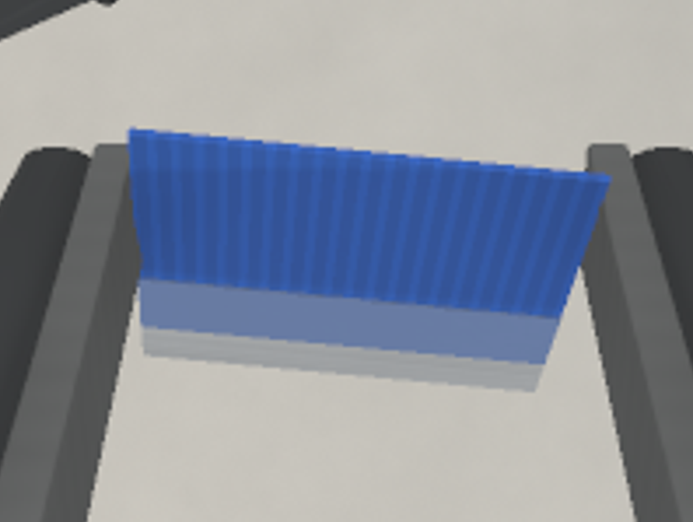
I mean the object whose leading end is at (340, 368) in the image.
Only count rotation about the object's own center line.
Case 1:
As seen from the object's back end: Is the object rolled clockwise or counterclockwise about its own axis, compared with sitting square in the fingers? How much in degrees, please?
Clockwise, 4°
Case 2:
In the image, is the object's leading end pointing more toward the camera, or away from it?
Away
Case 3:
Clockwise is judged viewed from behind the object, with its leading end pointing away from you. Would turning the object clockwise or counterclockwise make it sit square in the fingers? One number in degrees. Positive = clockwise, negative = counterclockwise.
-4
